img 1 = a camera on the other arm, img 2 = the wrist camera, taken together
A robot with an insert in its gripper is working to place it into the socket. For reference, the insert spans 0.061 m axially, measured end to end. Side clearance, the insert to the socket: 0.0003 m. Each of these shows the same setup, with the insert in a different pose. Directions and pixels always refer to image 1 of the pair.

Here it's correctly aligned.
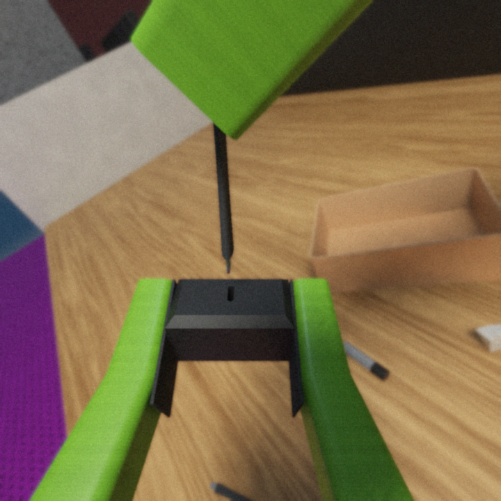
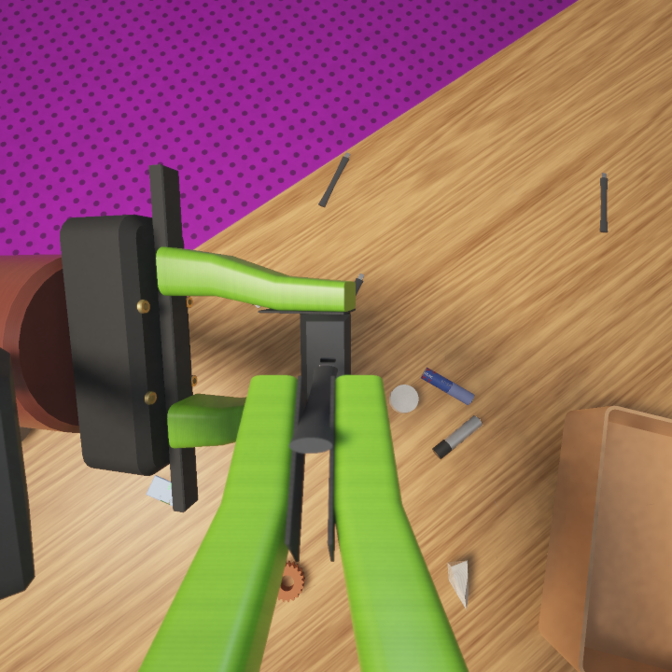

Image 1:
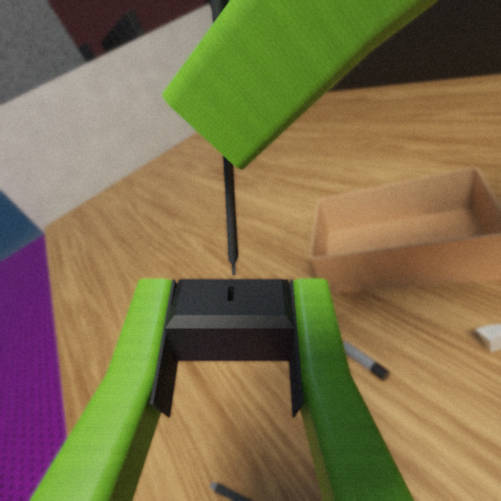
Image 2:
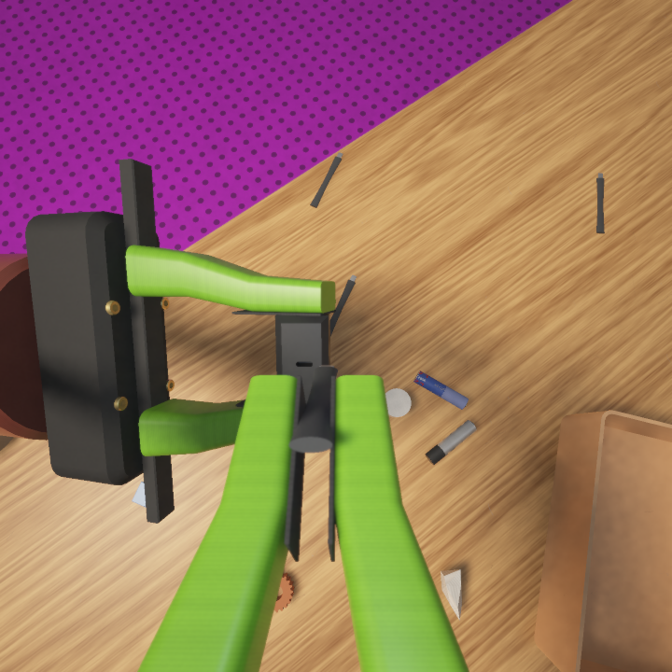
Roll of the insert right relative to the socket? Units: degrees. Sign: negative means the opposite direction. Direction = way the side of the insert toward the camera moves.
0
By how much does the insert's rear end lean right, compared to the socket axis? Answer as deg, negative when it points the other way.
0
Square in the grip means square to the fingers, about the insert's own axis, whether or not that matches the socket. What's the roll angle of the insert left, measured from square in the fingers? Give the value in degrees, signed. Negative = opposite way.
0
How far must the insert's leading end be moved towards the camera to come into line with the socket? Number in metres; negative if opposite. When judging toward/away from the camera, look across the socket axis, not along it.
0.0070
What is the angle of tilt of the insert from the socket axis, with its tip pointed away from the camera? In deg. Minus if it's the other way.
0

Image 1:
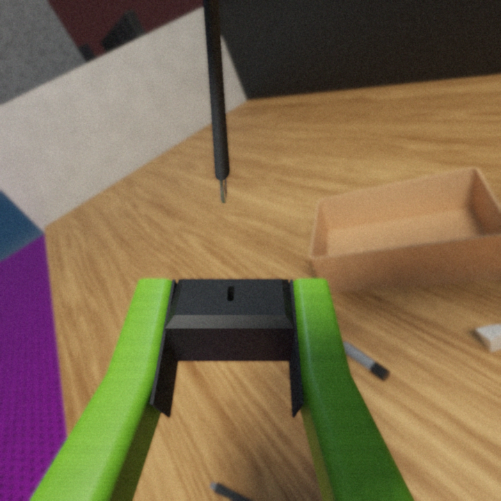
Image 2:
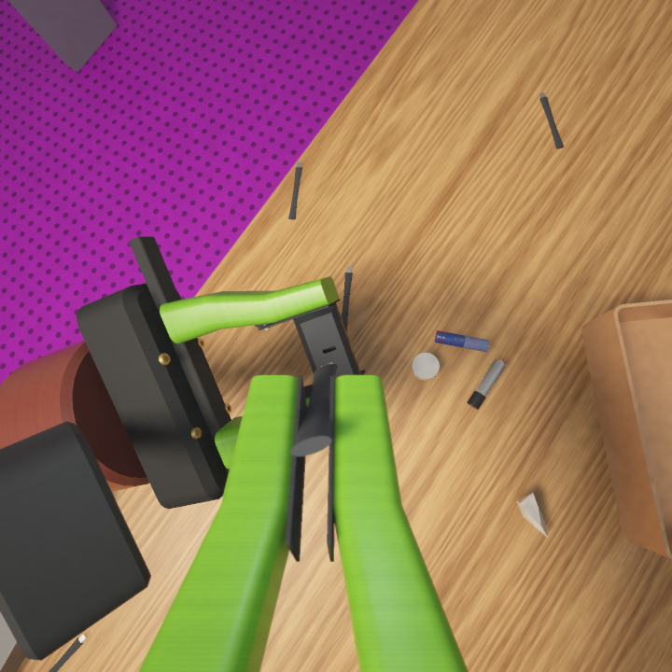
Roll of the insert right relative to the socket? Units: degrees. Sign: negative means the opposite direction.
0
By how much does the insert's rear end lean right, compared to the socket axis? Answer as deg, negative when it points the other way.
0
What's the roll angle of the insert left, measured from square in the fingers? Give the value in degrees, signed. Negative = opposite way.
-19
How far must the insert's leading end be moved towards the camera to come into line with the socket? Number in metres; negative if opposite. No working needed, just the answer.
0.0001
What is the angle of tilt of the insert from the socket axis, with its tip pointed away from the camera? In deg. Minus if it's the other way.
0

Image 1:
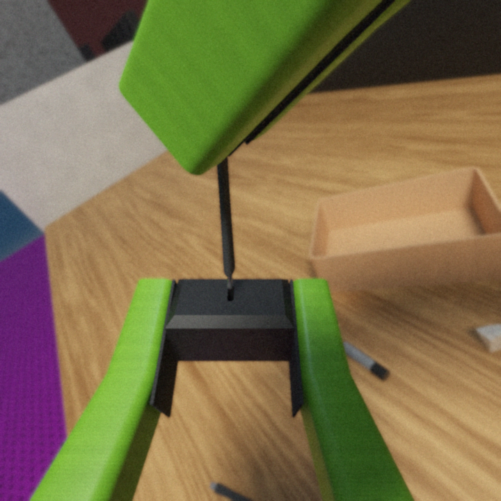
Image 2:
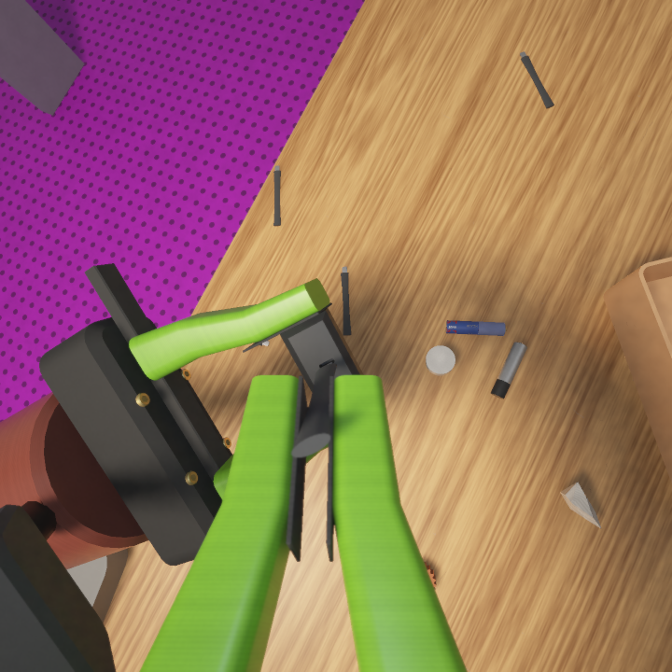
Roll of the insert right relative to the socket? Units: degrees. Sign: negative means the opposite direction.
0
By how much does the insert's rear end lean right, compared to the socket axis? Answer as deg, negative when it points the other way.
0
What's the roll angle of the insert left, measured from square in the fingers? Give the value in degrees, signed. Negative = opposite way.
-28
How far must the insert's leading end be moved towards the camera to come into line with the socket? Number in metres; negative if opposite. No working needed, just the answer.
0.0001
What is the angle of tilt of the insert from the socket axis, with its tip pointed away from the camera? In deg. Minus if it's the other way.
0

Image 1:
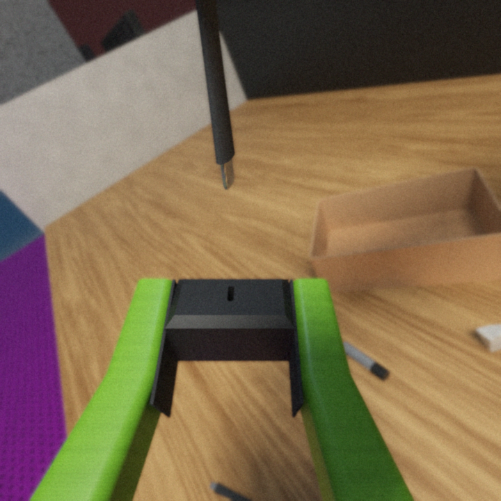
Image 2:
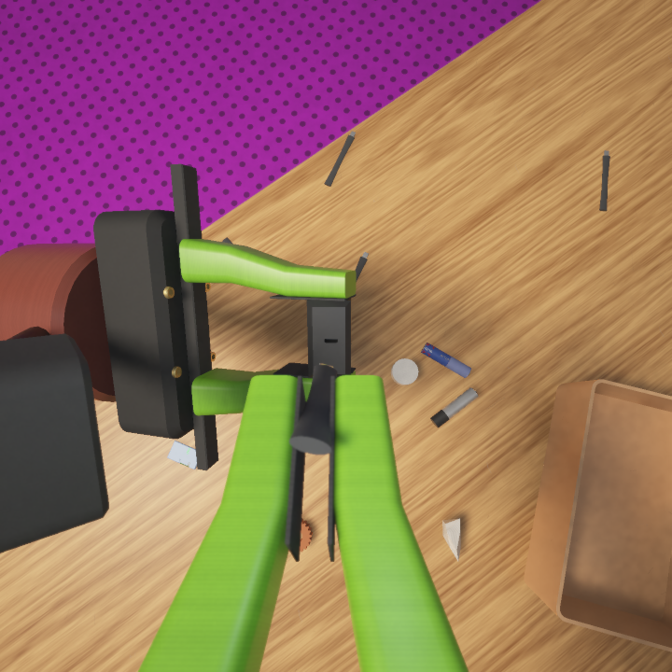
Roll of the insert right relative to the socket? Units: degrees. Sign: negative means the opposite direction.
-15
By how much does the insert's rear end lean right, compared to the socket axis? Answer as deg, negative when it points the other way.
-4
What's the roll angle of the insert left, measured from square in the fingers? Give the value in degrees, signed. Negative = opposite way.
15
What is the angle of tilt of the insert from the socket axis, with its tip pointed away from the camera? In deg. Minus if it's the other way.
-1

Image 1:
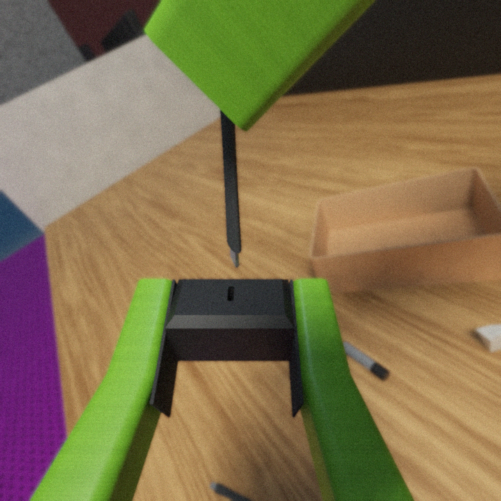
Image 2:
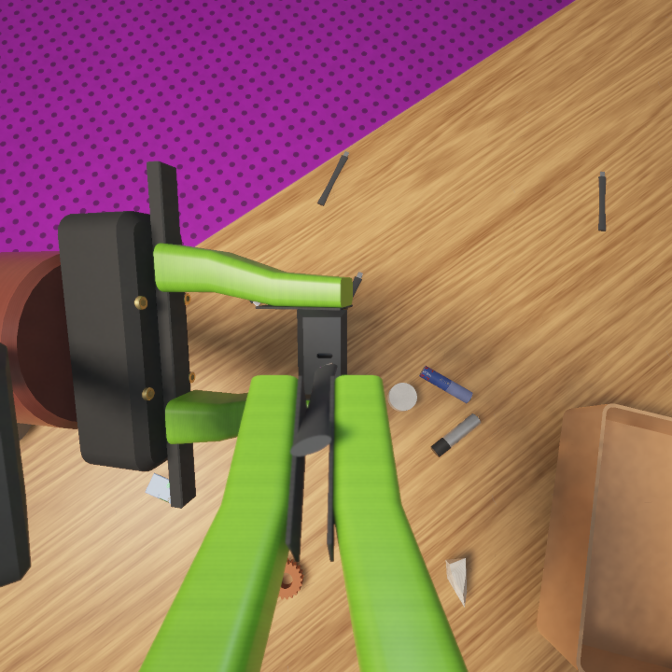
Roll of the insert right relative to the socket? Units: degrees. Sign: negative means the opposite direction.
21
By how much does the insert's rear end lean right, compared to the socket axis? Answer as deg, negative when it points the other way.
0
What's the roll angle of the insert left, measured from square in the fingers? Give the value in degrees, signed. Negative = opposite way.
-21
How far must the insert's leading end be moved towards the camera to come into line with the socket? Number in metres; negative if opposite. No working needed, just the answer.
0.0010
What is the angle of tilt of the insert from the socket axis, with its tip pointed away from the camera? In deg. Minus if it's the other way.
0
